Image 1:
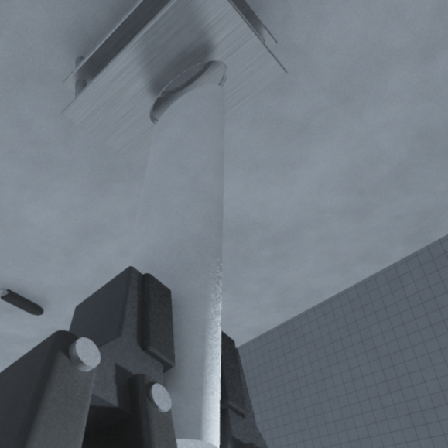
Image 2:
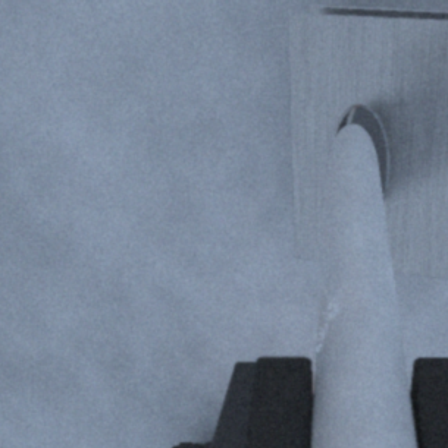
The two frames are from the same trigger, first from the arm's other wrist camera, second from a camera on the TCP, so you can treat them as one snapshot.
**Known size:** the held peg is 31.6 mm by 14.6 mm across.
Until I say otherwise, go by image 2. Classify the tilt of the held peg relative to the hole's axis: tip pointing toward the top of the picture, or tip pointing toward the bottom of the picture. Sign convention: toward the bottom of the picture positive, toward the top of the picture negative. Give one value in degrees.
-1

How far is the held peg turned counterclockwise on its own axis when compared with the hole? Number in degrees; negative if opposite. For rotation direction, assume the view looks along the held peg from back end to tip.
0

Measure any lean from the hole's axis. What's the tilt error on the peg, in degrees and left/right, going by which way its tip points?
16° left

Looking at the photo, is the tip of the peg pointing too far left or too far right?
It's pointing too far left.

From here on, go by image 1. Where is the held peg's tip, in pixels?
(187, 116)

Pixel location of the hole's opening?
(187, 95)

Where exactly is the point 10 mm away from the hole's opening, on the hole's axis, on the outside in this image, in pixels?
(190, 113)

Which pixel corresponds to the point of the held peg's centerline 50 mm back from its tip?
(177, 202)

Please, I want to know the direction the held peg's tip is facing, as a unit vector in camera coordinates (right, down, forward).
[0.13, -0.76, 0.64]

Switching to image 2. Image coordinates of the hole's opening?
(358, 168)

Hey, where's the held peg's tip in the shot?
(352, 183)

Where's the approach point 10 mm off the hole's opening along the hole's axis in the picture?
(349, 179)

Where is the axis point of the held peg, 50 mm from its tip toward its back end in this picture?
(355, 268)

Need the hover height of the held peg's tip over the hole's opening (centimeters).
1.26 cm

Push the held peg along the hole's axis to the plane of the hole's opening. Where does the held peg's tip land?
(363, 168)

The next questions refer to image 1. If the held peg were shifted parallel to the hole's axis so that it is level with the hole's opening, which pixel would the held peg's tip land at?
(184, 93)
